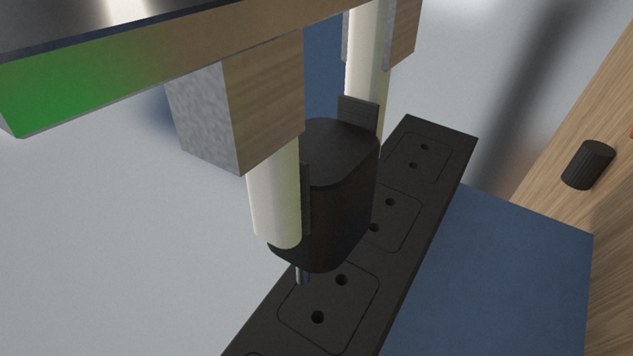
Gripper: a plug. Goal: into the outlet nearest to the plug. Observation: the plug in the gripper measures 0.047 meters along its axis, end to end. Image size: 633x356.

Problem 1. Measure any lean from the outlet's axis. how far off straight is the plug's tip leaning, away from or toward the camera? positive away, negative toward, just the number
-7.5°
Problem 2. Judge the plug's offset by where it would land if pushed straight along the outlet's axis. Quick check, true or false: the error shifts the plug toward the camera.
True
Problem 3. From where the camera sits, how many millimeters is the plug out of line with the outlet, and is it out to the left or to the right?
4.7 mm, to the left
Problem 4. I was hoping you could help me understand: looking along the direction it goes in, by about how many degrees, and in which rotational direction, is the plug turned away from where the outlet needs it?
2.3° clockwise
